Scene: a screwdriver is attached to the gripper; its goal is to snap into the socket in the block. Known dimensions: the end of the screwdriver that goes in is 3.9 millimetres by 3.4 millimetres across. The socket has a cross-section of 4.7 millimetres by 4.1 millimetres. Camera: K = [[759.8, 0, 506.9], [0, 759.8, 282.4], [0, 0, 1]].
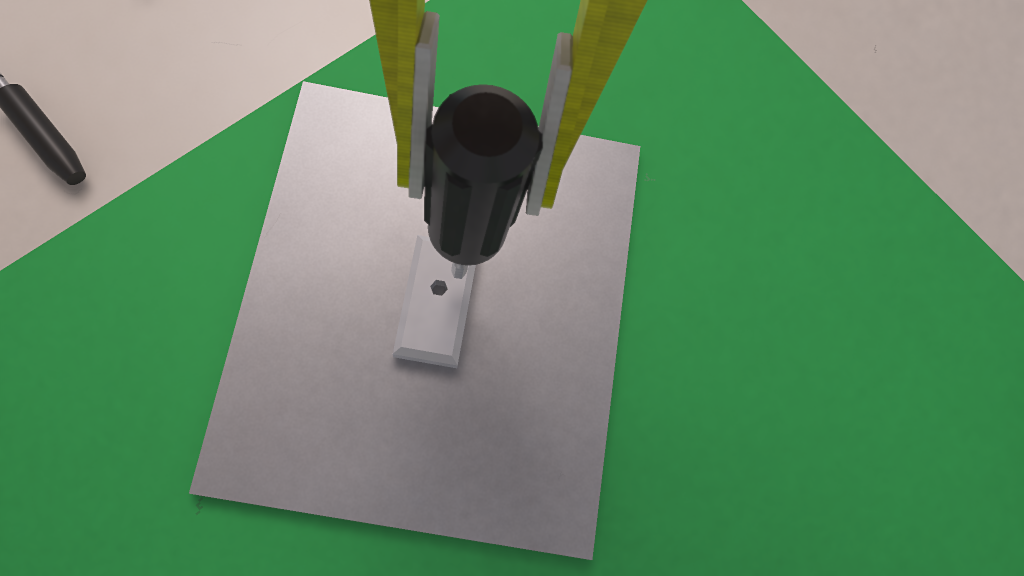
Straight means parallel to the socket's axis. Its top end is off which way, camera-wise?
Toward the camera.
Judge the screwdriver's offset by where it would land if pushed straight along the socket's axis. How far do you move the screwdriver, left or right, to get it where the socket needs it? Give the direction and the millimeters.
4.7 mm left
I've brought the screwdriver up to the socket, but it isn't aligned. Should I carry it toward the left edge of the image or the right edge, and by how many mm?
The left edge, 4.7 mm
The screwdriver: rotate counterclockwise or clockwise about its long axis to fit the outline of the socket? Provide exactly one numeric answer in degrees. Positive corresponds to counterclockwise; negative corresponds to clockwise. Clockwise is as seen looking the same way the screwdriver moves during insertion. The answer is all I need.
-3
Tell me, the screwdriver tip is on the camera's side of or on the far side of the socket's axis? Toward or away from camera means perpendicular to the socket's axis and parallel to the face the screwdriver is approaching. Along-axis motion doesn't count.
far side
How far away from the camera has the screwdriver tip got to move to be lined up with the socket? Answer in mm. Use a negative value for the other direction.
-2.3
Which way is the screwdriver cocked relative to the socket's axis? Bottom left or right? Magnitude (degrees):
left, 1°
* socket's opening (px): x=439, y=287
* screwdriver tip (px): x=458, y=272
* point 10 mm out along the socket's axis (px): x=439, y=276
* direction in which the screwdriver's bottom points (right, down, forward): [-0.11, 0.26, 0.96]
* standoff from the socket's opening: 7.4 mm
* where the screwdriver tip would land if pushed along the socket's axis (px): x=457, y=280
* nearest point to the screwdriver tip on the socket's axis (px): x=439, y=279
